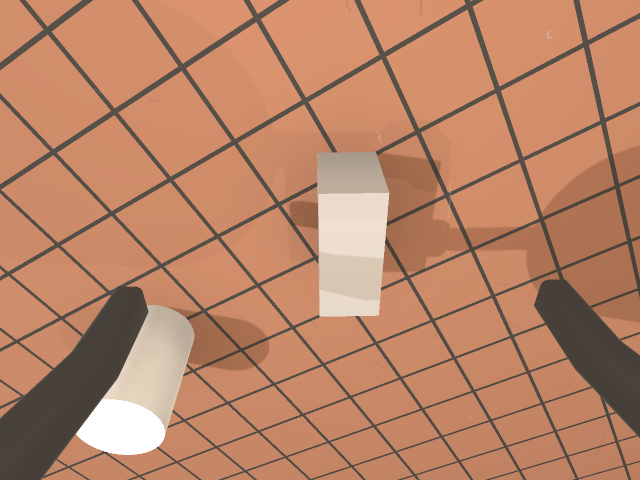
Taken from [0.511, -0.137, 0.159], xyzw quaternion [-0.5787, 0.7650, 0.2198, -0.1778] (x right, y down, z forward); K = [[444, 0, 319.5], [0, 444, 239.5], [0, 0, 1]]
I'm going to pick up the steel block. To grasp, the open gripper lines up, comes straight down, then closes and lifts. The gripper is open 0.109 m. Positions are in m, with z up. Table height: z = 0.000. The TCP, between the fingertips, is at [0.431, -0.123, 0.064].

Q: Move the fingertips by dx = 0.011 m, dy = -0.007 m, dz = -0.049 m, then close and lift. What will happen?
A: It's held firmly, and lifts cleanly.

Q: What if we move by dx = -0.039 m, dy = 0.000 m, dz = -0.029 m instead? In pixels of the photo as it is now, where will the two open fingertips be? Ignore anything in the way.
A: [218, 327] and [505, 322]

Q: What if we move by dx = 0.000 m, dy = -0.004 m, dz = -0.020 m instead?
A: [178, 257] and [525, 251]
